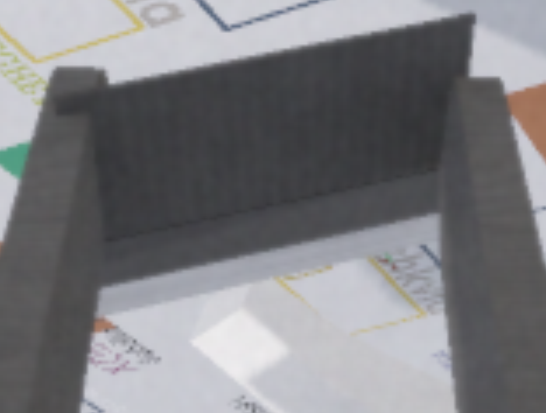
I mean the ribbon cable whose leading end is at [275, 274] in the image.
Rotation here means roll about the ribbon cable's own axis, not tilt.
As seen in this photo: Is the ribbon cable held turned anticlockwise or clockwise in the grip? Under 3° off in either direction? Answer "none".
anticlockwise
